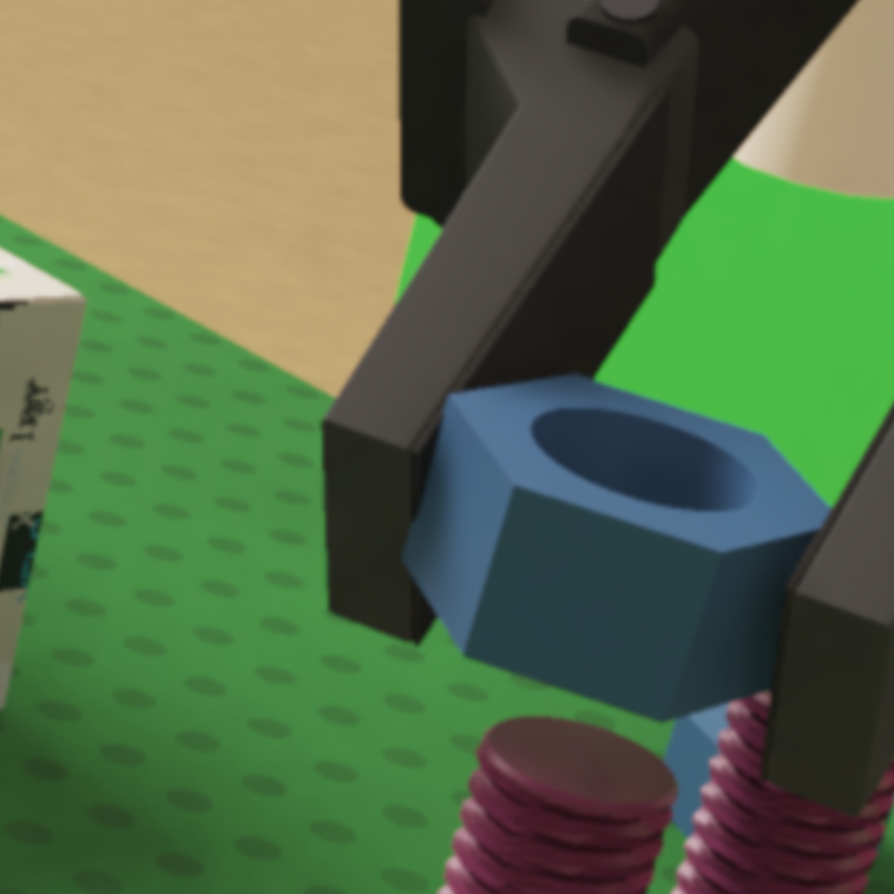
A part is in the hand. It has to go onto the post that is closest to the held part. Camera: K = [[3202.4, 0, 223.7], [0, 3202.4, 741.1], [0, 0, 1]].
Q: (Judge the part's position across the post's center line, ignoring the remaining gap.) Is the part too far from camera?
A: No

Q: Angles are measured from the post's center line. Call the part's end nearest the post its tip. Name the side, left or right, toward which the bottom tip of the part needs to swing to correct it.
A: right

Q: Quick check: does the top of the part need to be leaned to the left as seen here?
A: Yes.

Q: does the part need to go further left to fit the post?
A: no

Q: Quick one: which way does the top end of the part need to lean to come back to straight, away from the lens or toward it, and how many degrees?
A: Away from the lens, 3°

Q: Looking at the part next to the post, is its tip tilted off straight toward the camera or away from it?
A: Its tip is tilted off away from the camera.

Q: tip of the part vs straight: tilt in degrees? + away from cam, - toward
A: +3°
